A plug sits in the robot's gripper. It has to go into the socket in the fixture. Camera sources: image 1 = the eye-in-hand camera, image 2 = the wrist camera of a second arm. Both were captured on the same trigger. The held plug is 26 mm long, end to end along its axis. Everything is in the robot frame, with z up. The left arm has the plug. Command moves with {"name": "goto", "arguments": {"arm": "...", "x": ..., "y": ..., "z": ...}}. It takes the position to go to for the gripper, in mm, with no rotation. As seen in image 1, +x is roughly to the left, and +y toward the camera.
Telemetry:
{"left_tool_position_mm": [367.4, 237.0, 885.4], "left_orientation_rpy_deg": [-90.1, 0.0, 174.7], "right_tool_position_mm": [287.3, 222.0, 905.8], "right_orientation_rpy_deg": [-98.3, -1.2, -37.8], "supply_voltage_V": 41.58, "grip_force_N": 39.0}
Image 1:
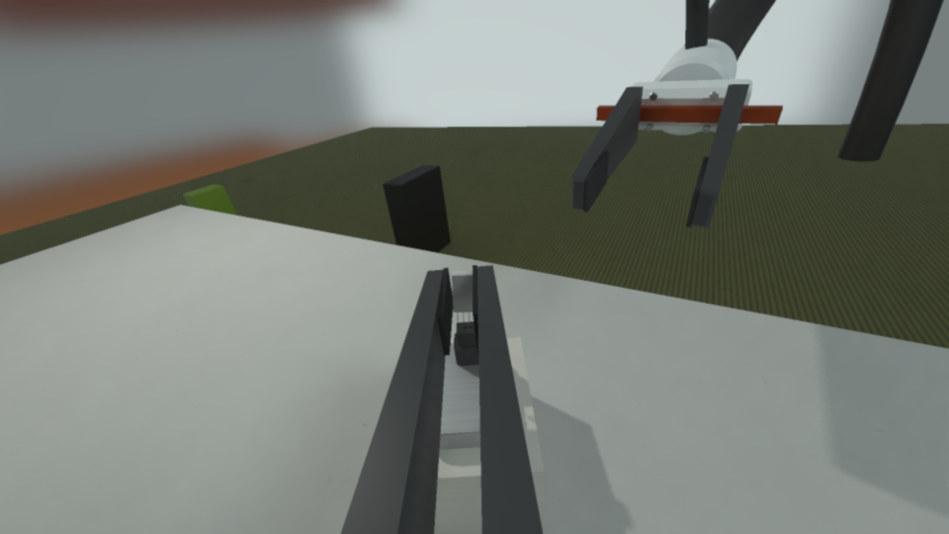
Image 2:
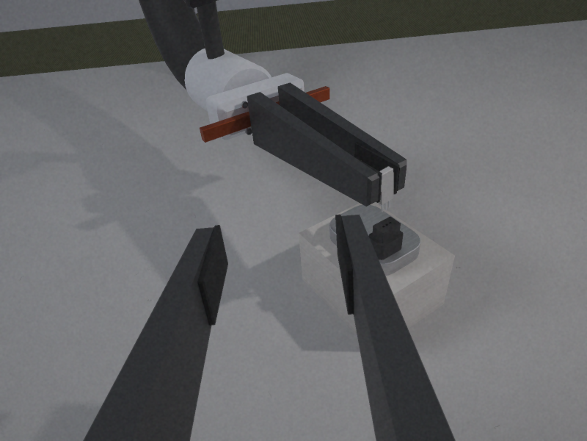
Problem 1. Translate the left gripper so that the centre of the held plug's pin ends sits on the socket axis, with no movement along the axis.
{"name": "goto", "arguments": {"arm": "left", "x": 364.6, "y": 233.3, "z": 885.4}}
